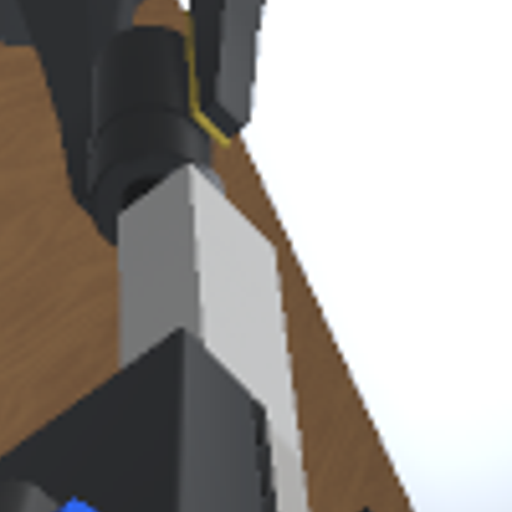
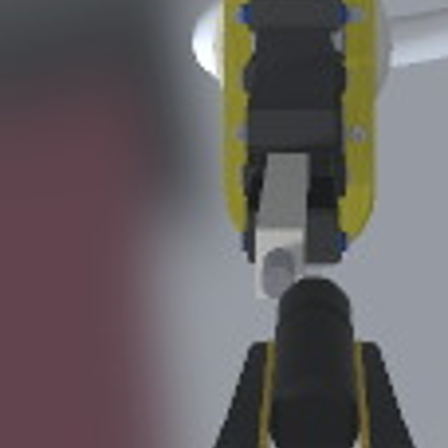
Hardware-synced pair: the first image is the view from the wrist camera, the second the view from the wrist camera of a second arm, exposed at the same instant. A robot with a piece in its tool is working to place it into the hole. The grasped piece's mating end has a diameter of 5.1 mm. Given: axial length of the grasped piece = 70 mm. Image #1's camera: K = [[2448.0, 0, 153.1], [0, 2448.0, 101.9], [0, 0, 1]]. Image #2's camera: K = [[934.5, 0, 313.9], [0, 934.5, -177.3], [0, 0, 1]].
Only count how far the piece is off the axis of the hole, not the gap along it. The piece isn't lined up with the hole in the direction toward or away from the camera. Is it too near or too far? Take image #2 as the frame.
Too near

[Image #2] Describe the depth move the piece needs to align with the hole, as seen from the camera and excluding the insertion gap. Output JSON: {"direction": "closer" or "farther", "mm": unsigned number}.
{"direction": "farther", "mm": 1.2}

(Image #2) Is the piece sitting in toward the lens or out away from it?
in

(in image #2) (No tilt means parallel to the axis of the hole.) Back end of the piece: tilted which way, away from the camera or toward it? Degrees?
Away from the camera, 1.7°

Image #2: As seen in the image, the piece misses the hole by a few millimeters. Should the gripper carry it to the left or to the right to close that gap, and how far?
To the right, 5.6 mm

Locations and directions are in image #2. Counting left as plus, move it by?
-5.6 mm
